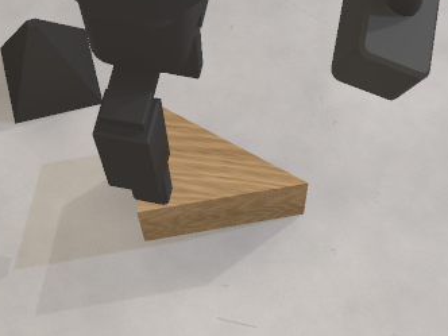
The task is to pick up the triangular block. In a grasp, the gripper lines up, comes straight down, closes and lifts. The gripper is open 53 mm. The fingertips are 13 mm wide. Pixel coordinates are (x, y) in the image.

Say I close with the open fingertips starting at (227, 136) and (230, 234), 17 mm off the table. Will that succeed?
Yes.
